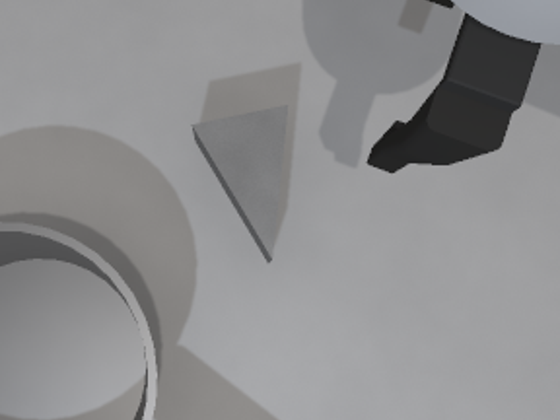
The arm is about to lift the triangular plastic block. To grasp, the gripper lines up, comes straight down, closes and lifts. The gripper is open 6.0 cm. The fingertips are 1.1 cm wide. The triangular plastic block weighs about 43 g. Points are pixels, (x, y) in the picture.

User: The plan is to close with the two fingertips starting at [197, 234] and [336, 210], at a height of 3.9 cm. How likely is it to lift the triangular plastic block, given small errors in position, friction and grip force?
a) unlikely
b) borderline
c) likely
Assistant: a
